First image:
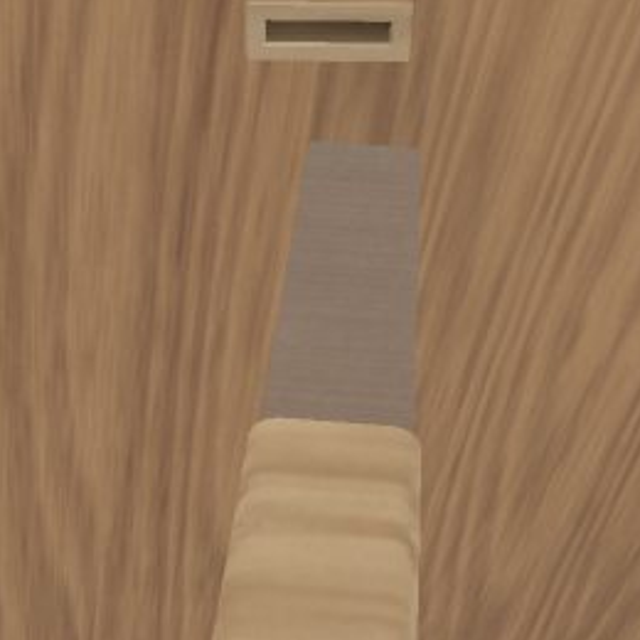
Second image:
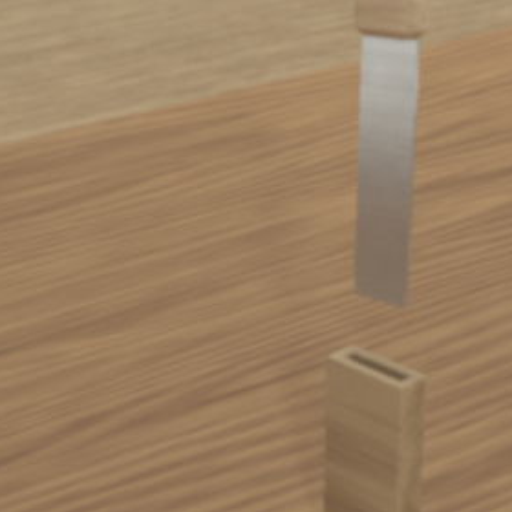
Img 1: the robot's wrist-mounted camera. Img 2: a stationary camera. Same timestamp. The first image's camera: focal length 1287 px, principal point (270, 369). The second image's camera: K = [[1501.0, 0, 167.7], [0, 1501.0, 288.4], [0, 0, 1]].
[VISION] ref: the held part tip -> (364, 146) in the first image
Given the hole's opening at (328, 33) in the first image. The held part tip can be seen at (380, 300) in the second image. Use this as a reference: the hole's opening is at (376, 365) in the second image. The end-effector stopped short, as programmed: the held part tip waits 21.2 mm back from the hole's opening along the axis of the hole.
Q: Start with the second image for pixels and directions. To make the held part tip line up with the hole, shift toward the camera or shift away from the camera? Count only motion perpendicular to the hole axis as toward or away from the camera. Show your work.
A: The second image: leading end at (380, 300), hole at (376, 365)
The first image: leading end at (364, 146), hole at (328, 33)
Let g be the gap along the axis, d the offset away from the second image's camera, and s the offset to the right in the second image
s ≈ 0.4 mm
In the second image it looks 15.5 mm out along the axis: 0.89 g + 0.46 d = 15.5
In the first image it looks 15.5 mm out along the axis: 0.5 g - 0.69 d - 0.52 s = 15.5
Solving: g = 21.2 mm, d = -7.4 mm
Final answer: Away
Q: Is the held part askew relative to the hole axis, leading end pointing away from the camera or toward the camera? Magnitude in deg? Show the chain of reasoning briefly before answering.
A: If it were straight, the held part would be seen about 65° from end-on
It's seen about 73° from end-on
Its back end leans 73 - 65 = 8° away from the camera, so its leading end points toward the camera
Final answer: Toward, 8°
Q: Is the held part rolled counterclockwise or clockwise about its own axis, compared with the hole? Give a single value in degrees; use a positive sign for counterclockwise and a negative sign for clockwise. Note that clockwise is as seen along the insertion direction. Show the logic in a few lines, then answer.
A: Across its leading end, its midline runs from (356, 293) to (405, 308)
Matched to the hole, that would run from (356, 293) to (405, 308)
So it's rolled about 0°
Final answer: 0
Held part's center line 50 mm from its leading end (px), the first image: (342, 365)
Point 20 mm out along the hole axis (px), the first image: (329, 108)
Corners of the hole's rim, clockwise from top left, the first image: (266, 21), (391, 23), (389, 44), (266, 43)
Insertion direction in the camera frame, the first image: [0.02, -0.70, 0.71]
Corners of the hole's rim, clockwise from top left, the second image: (343, 355), (352, 351), (409, 375), (400, 380)
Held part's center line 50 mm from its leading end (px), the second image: (388, 93)
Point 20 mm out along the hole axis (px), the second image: (378, 292)
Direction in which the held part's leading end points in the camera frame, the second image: [0.00, 0.96, 0.29]
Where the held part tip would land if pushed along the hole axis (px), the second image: (377, 379)
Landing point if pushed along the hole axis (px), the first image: (360, 65)
